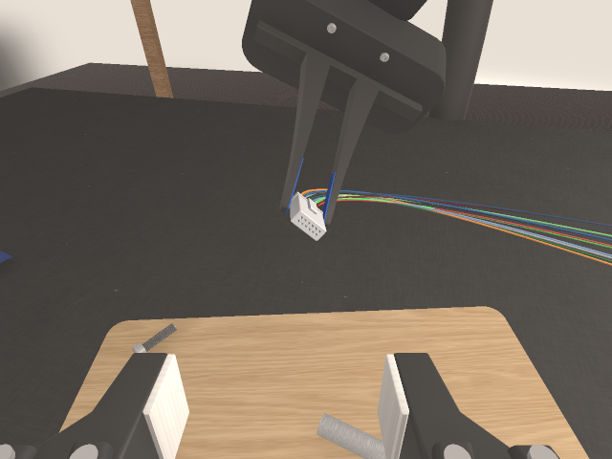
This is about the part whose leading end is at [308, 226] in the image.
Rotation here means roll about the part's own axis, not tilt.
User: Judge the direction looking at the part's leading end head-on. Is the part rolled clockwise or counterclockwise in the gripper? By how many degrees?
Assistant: clockwise, 17 deg
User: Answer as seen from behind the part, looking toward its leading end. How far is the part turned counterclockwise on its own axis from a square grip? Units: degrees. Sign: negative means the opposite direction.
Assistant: 17
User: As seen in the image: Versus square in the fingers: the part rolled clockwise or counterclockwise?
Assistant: clockwise
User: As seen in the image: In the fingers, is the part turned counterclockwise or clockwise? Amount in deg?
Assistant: clockwise, 17 deg
